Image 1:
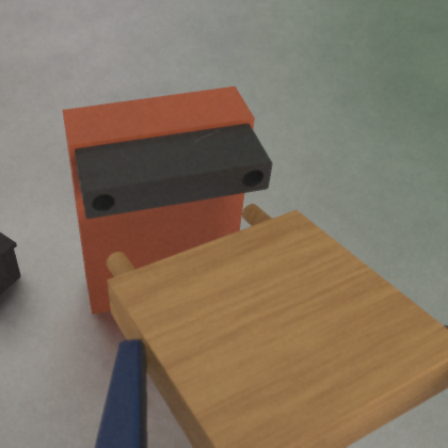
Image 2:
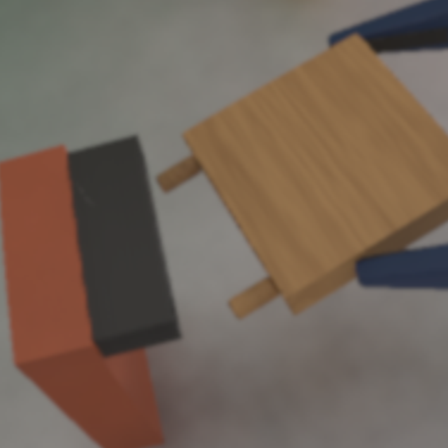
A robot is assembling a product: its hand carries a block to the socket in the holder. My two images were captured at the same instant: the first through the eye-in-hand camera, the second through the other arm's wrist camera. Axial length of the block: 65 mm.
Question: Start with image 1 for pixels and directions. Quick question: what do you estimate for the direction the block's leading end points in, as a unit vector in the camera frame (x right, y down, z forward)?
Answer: [-0.45, -0.46, 0.77]
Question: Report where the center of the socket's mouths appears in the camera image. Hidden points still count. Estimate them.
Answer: [179, 190]
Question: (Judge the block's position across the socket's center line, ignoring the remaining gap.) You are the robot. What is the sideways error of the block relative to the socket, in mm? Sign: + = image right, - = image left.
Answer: -3 mm
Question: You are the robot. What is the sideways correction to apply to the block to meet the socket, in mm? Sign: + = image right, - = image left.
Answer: +3 mm
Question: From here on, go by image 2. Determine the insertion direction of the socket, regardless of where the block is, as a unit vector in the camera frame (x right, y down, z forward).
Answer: [-0.97, 0.24, -0.08]
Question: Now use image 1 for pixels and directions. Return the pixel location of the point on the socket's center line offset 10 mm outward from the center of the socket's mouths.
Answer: [189, 216]
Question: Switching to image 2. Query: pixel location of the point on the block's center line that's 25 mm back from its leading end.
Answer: [282, 191]
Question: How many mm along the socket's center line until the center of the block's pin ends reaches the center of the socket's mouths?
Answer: 7 mm
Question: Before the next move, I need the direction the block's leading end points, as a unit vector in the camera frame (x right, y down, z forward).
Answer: [-0.85, 0.52, -0.05]
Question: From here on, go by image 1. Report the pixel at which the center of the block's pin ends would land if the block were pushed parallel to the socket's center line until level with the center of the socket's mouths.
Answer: [178, 215]
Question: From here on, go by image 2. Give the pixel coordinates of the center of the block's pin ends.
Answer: [193, 244]
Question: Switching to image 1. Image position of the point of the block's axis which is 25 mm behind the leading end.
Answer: [237, 290]
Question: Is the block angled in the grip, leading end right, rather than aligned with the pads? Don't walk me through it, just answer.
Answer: No
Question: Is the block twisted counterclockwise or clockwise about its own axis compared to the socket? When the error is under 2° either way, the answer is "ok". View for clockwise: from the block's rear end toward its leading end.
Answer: ok
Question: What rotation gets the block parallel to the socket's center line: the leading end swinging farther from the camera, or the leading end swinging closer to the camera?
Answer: Closer
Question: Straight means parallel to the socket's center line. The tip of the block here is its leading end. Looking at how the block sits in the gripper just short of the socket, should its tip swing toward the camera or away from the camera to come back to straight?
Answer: Its tip should swing 5° toward the camera.
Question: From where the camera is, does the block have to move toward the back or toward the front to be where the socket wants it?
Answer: front
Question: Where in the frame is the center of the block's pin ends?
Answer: [185, 233]
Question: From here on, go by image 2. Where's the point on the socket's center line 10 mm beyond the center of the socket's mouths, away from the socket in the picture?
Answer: [200, 220]
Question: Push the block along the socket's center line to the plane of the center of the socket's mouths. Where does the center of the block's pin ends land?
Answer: [165, 251]
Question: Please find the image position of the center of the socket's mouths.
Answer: [158, 231]
